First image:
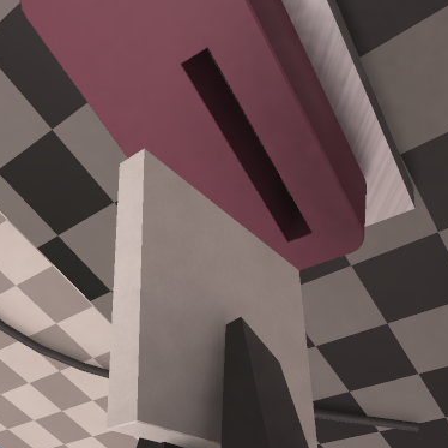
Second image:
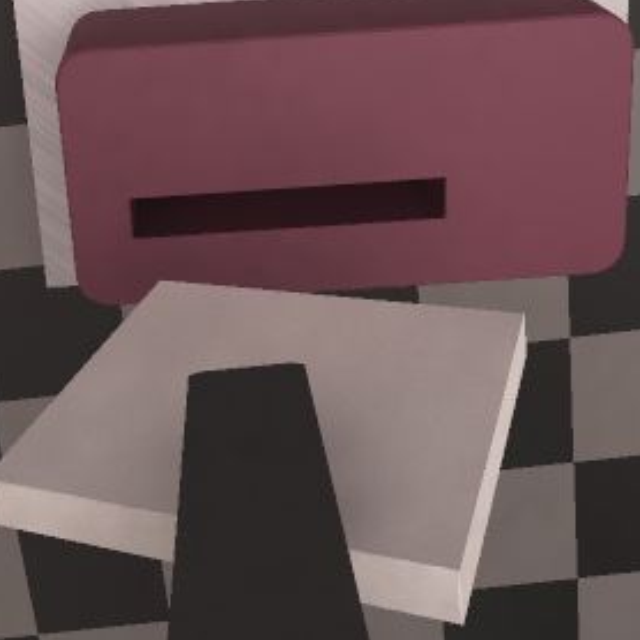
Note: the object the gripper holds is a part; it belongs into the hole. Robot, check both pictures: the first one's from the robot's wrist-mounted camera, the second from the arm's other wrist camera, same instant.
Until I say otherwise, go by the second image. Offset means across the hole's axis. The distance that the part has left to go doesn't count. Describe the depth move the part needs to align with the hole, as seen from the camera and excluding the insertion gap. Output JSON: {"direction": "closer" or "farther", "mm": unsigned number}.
{"direction": "closer", "mm": 1.2}
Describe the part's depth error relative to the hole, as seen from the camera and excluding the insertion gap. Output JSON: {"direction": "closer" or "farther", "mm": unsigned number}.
{"direction": "farther", "mm": 1.2}
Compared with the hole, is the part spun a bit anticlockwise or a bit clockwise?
anticlockwise
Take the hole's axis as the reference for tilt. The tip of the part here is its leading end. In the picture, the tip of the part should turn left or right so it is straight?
left
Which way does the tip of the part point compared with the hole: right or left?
Right
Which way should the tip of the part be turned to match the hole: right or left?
Left
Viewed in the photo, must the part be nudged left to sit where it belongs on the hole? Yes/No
Yes
